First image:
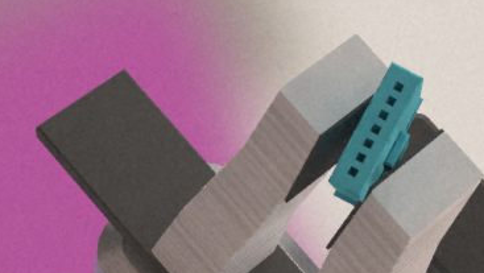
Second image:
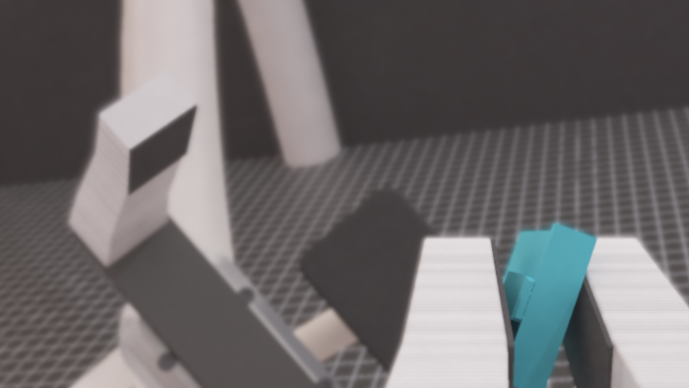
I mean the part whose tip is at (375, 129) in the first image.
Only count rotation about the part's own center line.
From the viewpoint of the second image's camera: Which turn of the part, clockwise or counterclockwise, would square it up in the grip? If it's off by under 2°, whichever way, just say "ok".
Counterclockwise
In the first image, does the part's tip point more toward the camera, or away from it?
Toward
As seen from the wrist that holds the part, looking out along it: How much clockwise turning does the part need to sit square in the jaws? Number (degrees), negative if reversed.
-20.5
